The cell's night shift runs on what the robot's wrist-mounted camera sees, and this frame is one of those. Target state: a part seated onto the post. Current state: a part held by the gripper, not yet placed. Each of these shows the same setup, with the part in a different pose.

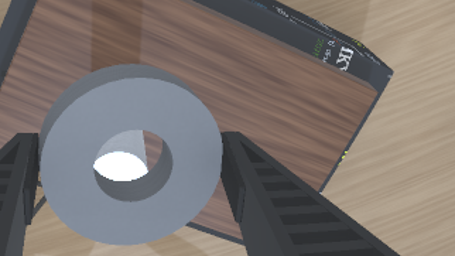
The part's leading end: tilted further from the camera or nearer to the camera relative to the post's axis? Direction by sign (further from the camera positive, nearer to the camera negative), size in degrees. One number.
2.9

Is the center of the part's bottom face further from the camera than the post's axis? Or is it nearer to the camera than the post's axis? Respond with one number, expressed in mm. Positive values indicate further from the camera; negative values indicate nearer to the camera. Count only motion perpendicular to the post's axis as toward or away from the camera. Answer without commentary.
-14.8

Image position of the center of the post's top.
[118, 178]

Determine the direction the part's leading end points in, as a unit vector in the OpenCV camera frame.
[-0.13, -0.26, 0.96]

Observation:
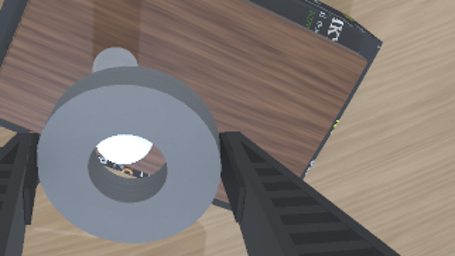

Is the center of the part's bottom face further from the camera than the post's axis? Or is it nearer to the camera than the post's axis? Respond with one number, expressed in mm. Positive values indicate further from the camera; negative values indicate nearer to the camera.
-9.8

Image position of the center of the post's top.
[124, 138]

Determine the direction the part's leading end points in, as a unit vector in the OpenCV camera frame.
[0.15, -0.35, 0.92]

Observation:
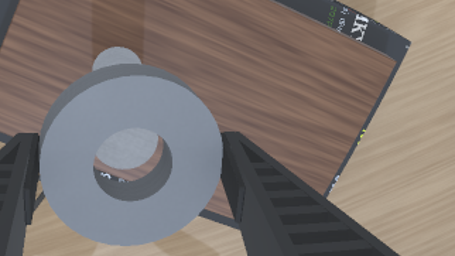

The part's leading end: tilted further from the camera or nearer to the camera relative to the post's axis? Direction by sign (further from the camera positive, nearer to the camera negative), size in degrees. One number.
1.8

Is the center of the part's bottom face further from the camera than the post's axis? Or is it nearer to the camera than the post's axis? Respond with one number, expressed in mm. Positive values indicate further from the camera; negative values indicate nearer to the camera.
0.0

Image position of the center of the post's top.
[124, 139]

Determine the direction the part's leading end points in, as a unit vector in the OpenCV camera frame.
[-0.10, -0.23, 0.97]

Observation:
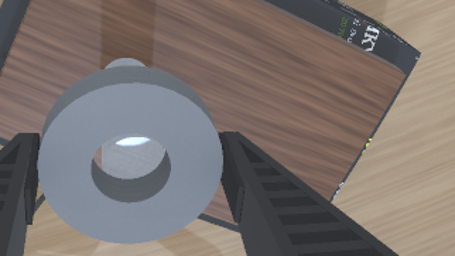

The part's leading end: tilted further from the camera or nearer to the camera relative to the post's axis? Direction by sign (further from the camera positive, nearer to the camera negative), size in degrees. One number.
0.0

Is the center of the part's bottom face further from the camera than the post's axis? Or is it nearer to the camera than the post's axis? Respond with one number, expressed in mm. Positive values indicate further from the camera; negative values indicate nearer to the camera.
-5.2

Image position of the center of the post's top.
[135, 166]

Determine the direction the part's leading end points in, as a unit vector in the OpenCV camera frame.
[0.00, -0.33, 0.94]

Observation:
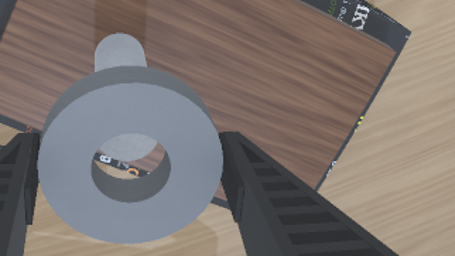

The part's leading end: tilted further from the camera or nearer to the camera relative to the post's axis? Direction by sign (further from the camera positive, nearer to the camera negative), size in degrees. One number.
0.0

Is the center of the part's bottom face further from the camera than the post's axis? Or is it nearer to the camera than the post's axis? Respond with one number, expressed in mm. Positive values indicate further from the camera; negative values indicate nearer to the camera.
0.0

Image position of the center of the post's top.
[127, 132]

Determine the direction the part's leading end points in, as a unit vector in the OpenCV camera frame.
[0.00, -0.33, 0.94]

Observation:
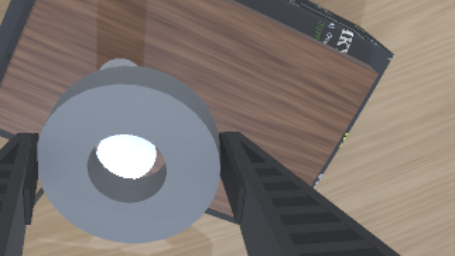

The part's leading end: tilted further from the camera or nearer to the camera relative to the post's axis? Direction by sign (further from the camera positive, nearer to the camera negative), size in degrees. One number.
-0.3

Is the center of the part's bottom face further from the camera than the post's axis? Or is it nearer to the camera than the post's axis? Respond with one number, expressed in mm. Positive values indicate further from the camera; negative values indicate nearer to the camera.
-11.2

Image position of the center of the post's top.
[126, 154]

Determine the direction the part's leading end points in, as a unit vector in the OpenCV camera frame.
[0.16, -0.35, 0.92]

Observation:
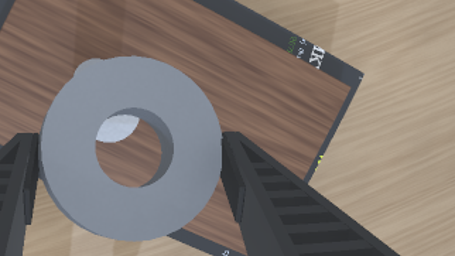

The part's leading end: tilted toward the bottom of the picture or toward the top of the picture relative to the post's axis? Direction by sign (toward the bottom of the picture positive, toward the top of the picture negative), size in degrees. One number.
20.2

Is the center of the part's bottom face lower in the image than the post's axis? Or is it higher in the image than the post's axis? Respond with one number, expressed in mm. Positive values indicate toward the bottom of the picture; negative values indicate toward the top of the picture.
4.5

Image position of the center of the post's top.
[109, 112]

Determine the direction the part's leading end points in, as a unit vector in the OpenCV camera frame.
[-0.16, 0.25, 0.95]

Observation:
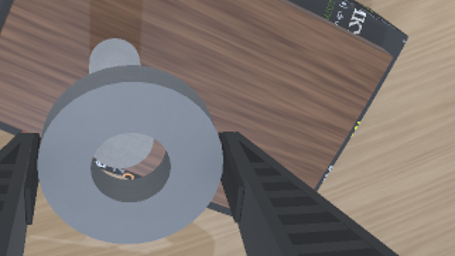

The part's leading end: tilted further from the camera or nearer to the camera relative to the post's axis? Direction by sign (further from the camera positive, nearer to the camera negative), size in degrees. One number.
0.8

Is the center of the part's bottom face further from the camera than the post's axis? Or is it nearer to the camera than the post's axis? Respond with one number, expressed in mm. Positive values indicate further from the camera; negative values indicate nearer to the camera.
-0.9

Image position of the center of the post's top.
[120, 139]

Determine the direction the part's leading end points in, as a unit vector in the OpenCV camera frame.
[0.00, -0.32, 0.95]
